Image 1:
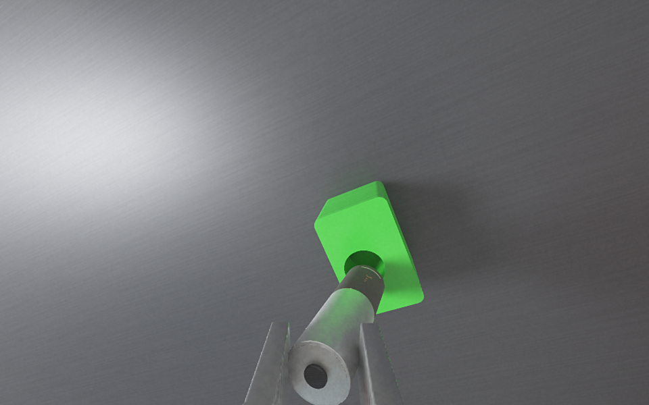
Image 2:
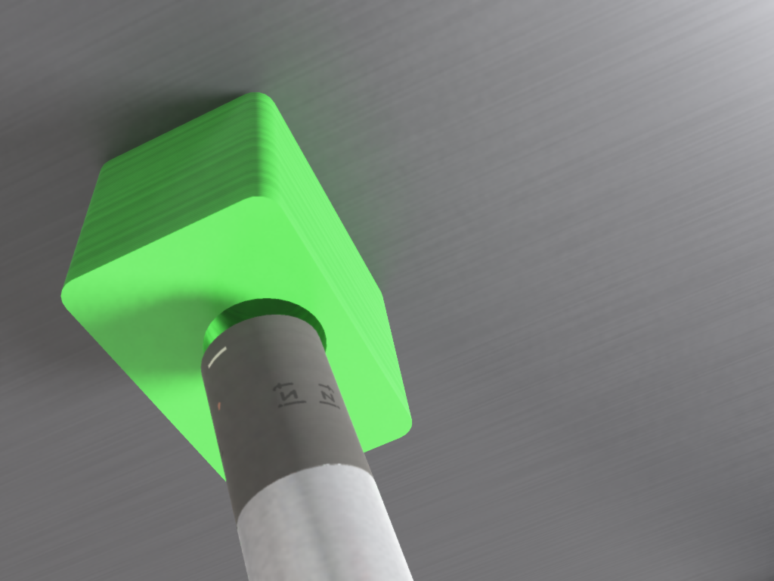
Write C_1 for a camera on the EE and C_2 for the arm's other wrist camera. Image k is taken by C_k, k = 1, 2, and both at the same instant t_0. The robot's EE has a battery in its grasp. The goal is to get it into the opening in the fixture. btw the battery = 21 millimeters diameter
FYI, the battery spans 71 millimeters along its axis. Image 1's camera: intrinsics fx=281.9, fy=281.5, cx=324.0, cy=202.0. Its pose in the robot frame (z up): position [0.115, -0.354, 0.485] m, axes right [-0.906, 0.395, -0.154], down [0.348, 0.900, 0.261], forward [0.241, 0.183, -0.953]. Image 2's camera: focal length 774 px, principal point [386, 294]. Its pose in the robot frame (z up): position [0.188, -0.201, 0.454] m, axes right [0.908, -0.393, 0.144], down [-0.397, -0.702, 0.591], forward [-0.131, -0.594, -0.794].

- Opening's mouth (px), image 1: [364, 269]
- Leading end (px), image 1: [364, 283]
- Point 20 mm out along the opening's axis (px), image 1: [363, 289]
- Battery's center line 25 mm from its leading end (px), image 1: [353, 305]
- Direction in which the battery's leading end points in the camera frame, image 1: [0.34, -0.12, 0.93]
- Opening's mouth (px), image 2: [265, 347]
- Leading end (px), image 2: [261, 357]
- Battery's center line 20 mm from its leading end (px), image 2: [290, 449]
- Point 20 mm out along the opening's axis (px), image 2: [268, 425]
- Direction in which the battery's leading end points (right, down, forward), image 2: [-0.33, -0.67, 0.67]
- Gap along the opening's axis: 7.9 mm
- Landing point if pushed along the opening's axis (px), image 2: [261, 328]
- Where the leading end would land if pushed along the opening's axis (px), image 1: [364, 276]
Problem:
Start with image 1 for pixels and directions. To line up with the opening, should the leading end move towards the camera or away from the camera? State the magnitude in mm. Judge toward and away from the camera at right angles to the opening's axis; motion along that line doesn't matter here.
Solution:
4.4 mm towards
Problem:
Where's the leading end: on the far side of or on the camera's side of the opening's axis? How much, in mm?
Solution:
4.4 mm to the far side
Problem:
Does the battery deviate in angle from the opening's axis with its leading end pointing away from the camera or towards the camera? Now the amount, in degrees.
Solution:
7.9° away
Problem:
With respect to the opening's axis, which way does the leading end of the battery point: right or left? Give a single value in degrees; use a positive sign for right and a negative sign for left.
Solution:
11.0
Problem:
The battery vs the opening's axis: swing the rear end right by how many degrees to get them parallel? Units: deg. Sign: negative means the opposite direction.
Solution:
11.0
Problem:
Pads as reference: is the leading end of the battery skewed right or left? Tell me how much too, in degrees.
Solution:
19.4° right
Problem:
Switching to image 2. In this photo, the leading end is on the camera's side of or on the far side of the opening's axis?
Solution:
Camera's side
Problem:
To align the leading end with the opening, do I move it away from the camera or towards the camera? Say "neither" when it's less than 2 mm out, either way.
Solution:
Away
